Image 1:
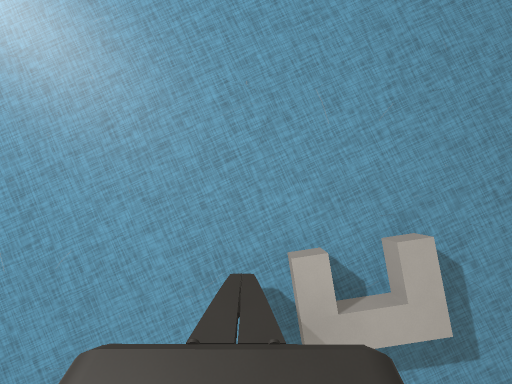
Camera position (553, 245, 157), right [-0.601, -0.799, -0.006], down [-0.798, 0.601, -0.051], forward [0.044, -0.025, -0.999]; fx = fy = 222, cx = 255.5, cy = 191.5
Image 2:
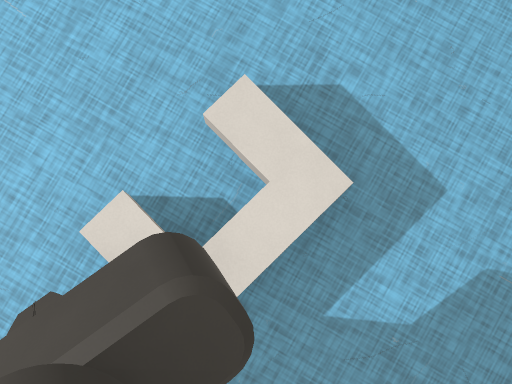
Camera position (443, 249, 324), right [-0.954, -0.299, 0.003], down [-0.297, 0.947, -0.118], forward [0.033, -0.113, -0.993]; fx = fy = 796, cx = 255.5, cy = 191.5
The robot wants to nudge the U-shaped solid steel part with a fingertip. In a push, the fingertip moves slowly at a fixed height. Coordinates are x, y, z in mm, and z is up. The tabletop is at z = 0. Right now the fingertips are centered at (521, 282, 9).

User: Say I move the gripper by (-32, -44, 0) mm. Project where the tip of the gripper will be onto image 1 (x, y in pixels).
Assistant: (325, 275)

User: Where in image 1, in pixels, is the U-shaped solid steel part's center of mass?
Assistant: (365, 299)

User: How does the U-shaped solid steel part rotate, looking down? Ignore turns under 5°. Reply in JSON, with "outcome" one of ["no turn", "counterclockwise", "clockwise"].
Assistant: {"outcome": "clockwise"}

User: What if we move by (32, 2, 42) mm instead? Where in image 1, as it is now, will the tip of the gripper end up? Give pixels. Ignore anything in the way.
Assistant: (192, 252)
